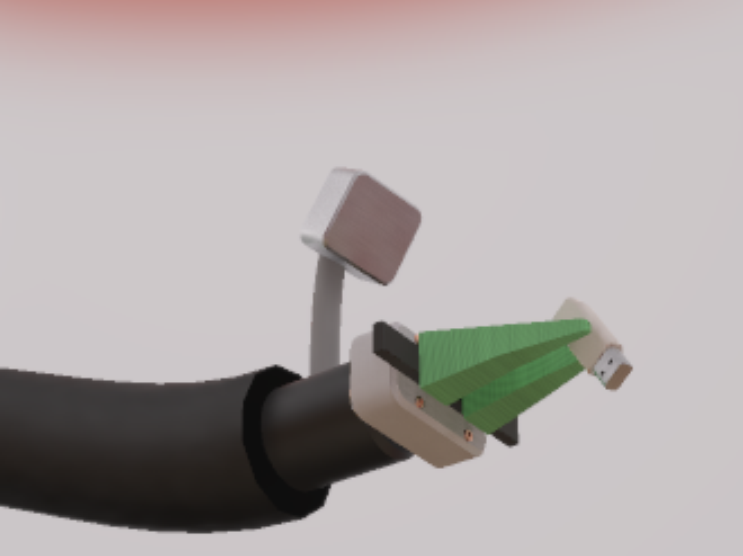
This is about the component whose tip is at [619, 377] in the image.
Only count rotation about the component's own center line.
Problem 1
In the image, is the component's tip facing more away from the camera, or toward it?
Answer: toward
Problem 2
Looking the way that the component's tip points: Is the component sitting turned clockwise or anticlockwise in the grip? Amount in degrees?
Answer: clockwise, 15.6°
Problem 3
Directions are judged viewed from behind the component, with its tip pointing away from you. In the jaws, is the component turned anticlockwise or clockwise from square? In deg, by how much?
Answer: clockwise, 15.6°
